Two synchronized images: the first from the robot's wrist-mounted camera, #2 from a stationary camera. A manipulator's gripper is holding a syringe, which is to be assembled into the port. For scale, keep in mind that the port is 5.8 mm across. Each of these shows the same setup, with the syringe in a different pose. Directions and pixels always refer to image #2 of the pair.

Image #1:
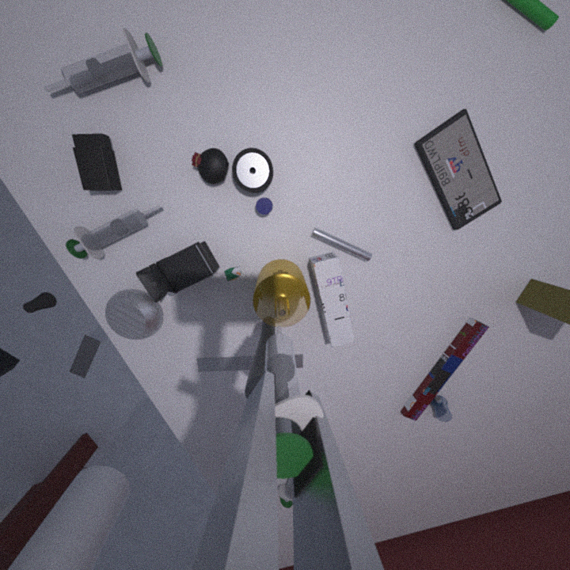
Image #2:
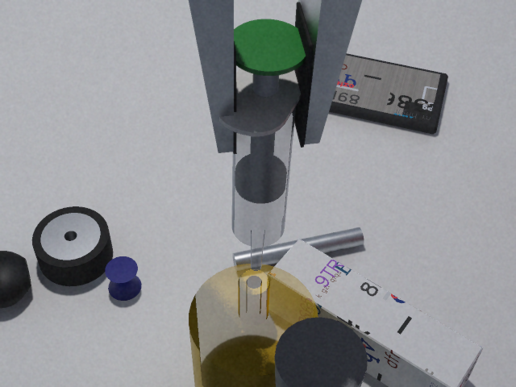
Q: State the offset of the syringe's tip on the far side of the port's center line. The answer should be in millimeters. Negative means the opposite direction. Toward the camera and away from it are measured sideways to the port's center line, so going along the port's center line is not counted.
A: -5.1
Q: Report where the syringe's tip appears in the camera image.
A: [256, 266]
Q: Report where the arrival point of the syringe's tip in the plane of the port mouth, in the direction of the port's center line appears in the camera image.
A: [255, 293]
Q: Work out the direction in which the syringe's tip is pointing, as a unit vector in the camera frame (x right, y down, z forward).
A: [-0.03, 0.65, 0.76]

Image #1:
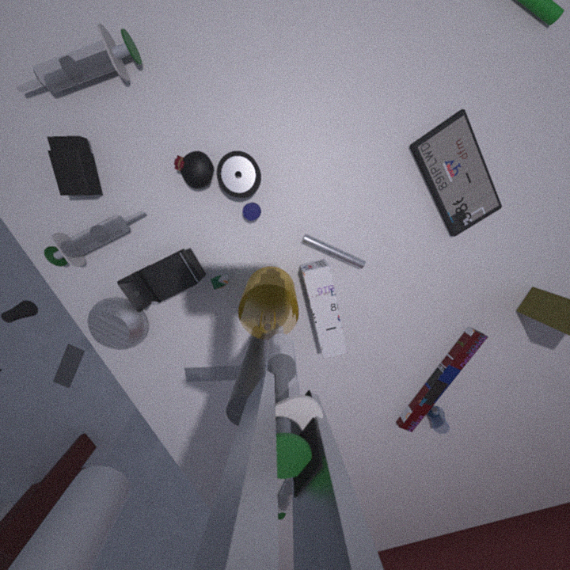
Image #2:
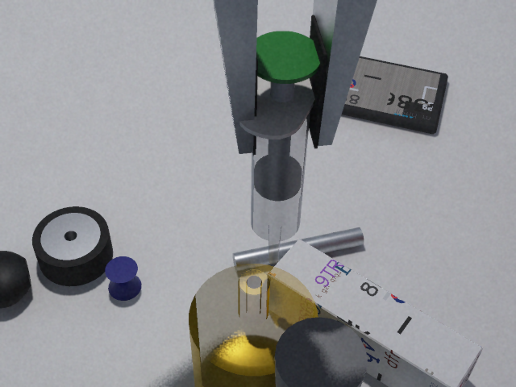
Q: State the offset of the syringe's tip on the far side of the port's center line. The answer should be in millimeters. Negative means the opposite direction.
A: 7.4
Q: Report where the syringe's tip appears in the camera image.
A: [273, 260]
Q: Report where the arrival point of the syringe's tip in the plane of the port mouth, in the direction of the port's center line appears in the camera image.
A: [272, 266]
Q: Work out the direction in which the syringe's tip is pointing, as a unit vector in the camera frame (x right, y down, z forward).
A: [-0.02, 0.64, 0.77]
